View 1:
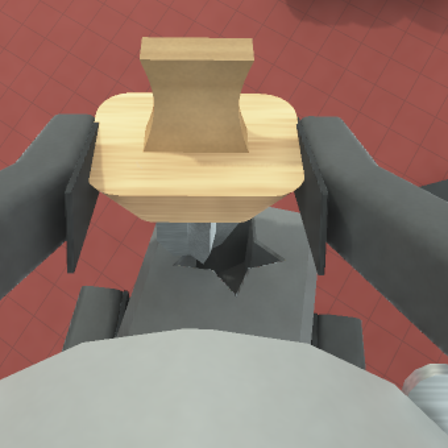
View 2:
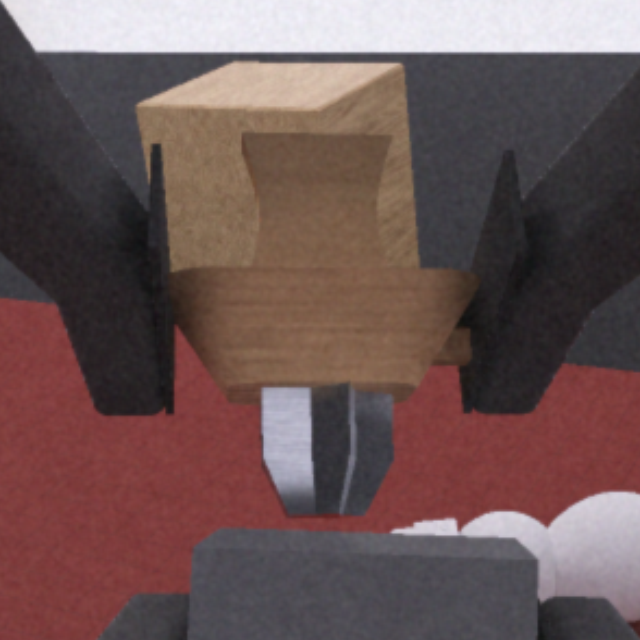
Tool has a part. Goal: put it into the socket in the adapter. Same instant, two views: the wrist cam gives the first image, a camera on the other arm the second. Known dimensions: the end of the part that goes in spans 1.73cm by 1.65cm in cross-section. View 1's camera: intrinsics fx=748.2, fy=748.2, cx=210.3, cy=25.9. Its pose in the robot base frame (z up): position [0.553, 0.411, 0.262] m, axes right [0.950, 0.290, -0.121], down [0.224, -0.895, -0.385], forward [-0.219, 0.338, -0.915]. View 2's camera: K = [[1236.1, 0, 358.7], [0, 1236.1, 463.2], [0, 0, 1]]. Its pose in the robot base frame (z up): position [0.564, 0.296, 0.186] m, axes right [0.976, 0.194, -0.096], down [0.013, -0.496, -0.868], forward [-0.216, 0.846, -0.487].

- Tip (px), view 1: [195, 244]
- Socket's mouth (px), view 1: [227, 248]
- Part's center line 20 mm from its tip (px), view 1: [195, 171]
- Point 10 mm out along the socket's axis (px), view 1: [232, 213]
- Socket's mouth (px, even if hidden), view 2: [375, 548]
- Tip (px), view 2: [322, 516]
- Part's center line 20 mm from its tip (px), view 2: [319, 357]
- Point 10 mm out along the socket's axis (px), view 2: [378, 469]
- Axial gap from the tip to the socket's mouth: 3.5 mm
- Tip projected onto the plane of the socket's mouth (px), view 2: [320, 544]
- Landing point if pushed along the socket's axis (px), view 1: [194, 256]
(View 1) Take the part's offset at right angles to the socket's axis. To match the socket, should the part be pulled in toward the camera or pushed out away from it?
Pushed out
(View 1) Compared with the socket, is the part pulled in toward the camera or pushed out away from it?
Pulled in
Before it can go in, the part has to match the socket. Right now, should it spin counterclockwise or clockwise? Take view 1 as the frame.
clockwise
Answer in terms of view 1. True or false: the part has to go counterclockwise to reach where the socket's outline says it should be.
False.
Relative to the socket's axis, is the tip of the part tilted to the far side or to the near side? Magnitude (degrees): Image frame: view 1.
1 degree to the far side
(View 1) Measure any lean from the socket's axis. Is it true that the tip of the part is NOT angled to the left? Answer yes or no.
yes
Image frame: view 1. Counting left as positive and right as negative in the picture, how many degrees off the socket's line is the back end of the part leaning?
4°
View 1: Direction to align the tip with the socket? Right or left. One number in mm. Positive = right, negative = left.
6.8
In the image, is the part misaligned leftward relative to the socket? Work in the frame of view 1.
Yes
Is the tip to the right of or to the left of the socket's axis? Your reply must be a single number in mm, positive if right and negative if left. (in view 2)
-6.8
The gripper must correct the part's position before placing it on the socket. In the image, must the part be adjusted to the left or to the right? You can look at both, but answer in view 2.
To the right
